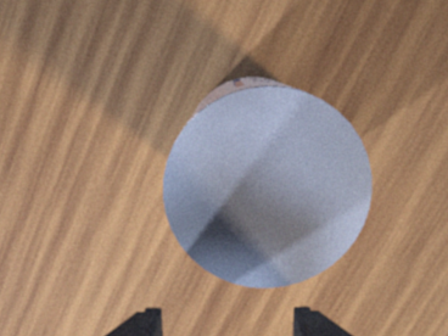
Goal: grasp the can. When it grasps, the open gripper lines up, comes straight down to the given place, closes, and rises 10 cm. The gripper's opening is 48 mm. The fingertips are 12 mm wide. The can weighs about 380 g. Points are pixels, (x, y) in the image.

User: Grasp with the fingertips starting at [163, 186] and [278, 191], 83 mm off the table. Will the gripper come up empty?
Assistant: Yes.
